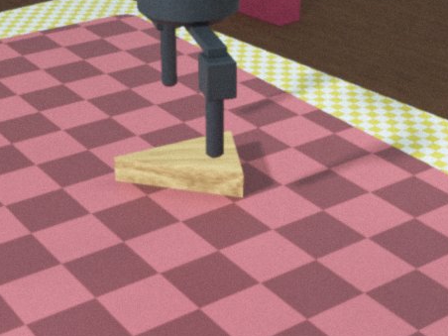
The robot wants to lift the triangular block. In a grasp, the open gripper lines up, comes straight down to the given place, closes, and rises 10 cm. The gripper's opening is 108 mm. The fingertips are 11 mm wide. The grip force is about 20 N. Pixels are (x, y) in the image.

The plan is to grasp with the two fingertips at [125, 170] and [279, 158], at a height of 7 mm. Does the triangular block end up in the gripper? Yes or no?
No
